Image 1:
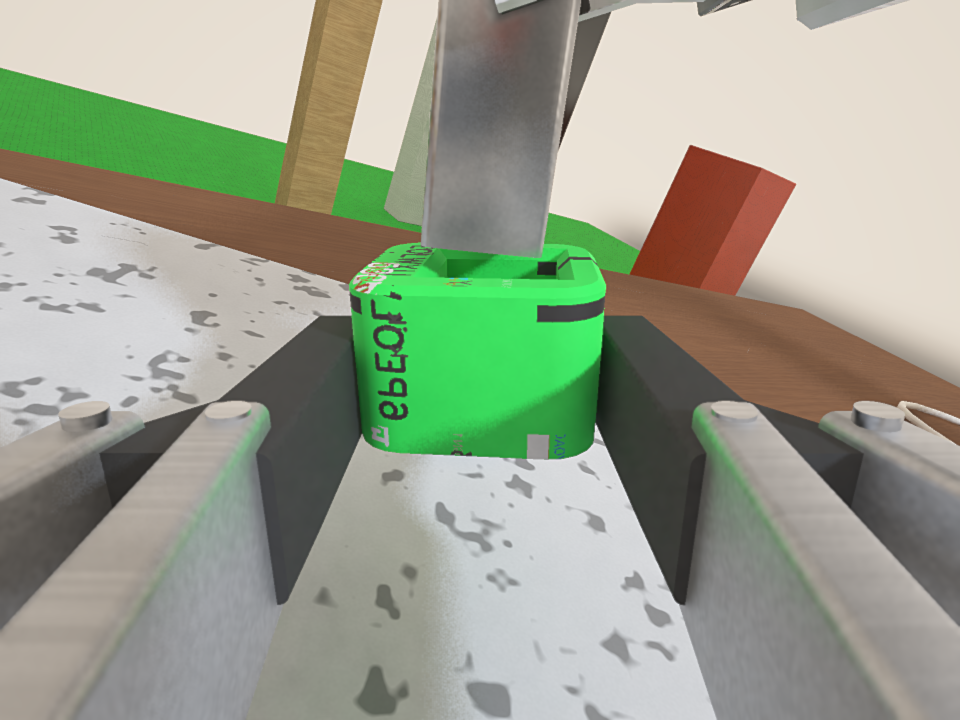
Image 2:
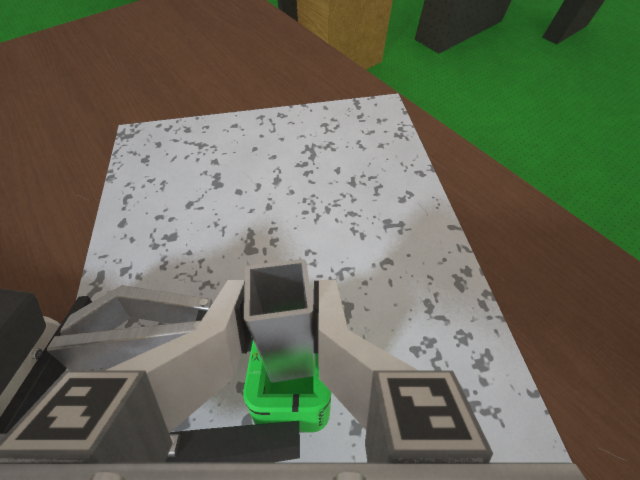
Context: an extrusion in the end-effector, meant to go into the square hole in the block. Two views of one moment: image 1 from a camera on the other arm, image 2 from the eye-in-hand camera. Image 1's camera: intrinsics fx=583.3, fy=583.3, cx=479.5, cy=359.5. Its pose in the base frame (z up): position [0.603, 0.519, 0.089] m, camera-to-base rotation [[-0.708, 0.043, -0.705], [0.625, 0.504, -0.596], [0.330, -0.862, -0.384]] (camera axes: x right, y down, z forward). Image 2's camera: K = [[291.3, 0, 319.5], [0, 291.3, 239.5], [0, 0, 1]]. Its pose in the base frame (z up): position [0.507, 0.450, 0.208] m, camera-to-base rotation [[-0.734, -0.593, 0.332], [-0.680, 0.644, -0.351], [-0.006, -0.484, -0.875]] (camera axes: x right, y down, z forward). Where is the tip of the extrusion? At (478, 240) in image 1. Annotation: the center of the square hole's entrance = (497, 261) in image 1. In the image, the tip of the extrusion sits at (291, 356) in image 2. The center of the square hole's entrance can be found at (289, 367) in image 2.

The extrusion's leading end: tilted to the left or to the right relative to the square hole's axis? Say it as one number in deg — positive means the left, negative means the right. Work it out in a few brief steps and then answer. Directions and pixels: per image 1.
Leading end at (478, 240)
30 mm back along its center line: (500, 50)
If it were straight, that would be at (477, 49)
The difference has a component of 22.1 px to the right
At about 6.34 px/mm, that's 22.1 / 6.34 = 3.5 mm
Its back end leans asin(3.5 / 30) = 7° that way, so its leading end points to the left
Answer: 7
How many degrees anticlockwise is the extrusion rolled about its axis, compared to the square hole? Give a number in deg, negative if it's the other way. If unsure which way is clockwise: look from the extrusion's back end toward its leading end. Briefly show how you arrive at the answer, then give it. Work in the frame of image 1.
Across its leading end, its midline runs from (422, 234) to (534, 245)
Matched to the square hole, that would run from (423, 233) to (535, 247)
So it's rolled about 9° anticlockwise
Answer: 9
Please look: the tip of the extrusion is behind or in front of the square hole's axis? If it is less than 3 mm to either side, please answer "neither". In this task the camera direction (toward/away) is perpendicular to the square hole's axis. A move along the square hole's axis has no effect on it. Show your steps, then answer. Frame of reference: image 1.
Image 1: leading end at (478, 240), square hole at (497, 261)
Image 2: leading end at (291, 356), square hole at (289, 367)
Let g be the gap along the axis, d the offset away from image 1's camera, and s the offset to the right in image 1
s ≈ -3.4 mm
In image 1 it looks 3.7 mm out along the axis: 0.98 g + 0.21 d = 3.7
In image 2 it looks 1.5 mm across the axis (right is positive): 0.99 d - 0.14 s = 1.5
Solving: g = 3.6 mm, d = 1.0 mm
Answer: neither
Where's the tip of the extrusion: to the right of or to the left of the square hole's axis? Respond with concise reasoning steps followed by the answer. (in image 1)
Leading end at (478, 240), square hole at (497, 261)
Gap along the axis ≈ 3.5 mm
Pushed straight in, it lands at (479, 260)
Its miss has a component of 18.8 px to the left
Scale that way ≈ 5.6 px/mm
Offset = 18.8 / 5.6 = 3.4 mm
Answer: left
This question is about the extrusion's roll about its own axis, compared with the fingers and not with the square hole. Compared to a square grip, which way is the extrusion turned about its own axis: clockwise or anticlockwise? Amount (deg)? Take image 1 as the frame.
anticlockwise, 9 degrees
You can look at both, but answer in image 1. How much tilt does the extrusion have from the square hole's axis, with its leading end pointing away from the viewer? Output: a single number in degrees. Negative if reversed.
1
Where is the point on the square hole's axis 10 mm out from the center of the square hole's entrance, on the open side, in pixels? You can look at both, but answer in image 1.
(498, 203)
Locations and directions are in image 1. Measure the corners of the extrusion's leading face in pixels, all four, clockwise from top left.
(424, 224), (527, 235), (543, 258), (420, 246)
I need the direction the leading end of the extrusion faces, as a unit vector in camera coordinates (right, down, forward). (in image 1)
[-0.11, 0.92, 0.38]
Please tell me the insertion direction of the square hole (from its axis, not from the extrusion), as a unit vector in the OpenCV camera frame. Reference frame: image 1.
[0.00, 0.93, 0.37]
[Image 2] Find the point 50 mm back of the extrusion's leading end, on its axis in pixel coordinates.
(279, 299)
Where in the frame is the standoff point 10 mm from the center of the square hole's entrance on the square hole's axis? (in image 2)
(288, 356)
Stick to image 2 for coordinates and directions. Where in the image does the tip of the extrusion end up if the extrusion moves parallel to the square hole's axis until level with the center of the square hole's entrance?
(291, 359)
